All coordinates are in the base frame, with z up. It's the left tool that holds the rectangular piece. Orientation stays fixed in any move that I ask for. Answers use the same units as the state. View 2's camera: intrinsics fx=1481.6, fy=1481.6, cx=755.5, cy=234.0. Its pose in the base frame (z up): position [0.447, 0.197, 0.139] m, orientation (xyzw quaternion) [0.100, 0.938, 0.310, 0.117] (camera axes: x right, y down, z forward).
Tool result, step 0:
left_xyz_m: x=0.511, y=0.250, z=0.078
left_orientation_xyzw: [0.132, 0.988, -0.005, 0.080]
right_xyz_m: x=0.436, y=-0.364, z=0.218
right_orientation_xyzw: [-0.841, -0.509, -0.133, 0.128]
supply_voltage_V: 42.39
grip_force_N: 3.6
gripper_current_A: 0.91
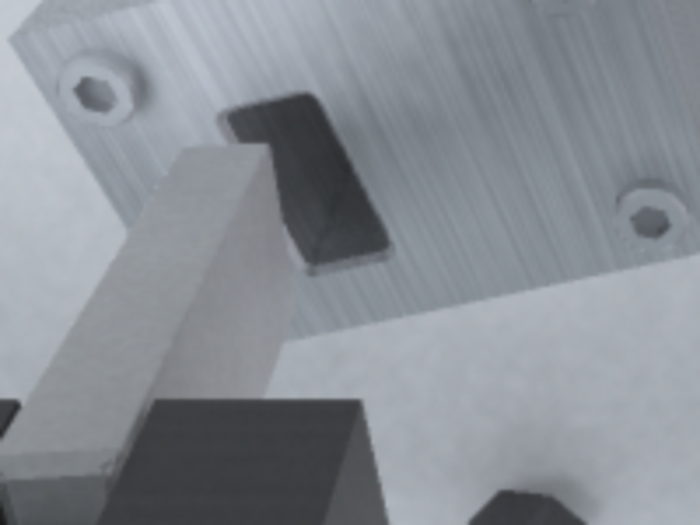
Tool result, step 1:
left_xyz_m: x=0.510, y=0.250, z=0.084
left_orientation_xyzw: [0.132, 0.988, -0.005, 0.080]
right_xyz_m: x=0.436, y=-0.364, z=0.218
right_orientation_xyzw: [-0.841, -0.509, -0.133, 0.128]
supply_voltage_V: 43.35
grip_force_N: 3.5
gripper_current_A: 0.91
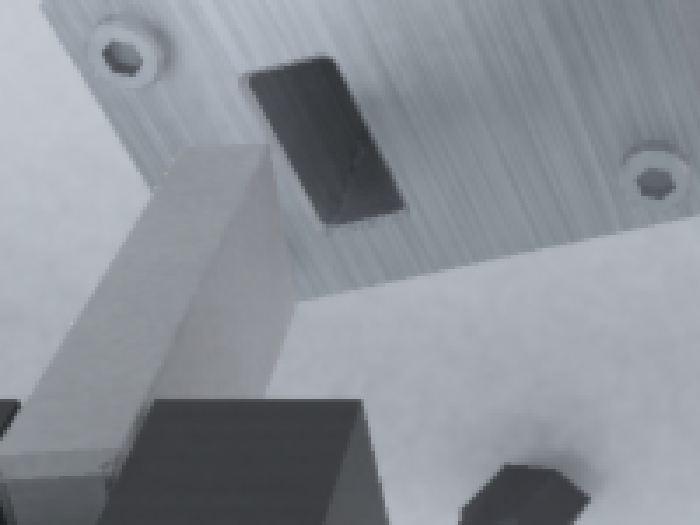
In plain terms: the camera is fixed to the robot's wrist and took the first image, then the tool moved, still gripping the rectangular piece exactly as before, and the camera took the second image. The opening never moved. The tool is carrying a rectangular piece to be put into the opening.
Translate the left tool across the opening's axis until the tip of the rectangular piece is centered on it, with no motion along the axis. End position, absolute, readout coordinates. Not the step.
x=0.506, y=0.250, z=0.083

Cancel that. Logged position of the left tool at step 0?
x=0.511, y=0.250, z=0.078
